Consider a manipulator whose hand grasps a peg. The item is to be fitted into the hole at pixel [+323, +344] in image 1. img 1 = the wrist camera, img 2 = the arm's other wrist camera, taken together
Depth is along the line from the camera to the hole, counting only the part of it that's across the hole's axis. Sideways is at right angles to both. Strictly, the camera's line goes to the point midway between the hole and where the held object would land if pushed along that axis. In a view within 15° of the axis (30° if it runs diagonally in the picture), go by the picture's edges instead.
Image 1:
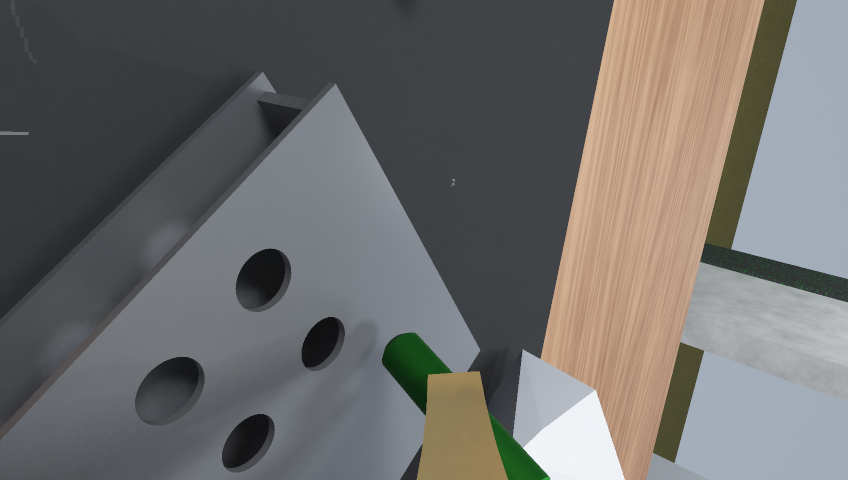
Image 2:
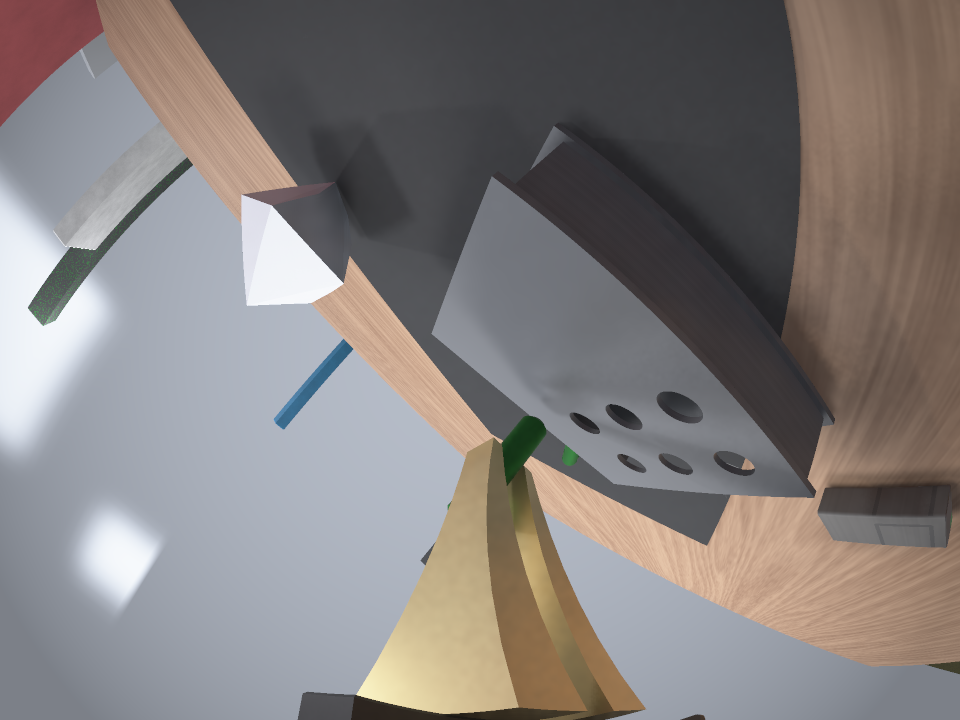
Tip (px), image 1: [396, 345]
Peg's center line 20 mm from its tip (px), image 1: [450, 406]
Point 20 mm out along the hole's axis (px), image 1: [391, 380]
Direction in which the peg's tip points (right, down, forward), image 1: [-0.60, -0.55, 0.58]
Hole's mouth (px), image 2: [584, 423]
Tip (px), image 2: [536, 423]
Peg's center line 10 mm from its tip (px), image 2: [521, 442]
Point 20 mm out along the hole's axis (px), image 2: [552, 470]
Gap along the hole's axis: 8.1 mm
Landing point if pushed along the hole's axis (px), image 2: [548, 406]
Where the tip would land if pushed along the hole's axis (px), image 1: [371, 332]
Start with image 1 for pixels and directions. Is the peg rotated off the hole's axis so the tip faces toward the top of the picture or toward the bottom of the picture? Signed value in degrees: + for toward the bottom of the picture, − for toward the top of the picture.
-18.8
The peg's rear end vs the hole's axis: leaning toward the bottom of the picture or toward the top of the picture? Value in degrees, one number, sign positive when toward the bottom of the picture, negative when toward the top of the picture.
+18.8
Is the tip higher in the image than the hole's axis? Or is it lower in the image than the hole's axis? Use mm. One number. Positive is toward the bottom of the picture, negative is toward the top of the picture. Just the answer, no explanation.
-7.1
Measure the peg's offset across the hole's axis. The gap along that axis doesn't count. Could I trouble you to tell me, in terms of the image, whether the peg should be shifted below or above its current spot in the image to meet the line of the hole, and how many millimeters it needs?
Below, 7.1 mm
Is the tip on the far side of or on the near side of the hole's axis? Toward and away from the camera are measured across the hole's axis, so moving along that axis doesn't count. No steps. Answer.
Far side
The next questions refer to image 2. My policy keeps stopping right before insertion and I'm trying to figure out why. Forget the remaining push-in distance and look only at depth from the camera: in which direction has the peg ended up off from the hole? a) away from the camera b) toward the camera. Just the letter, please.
a
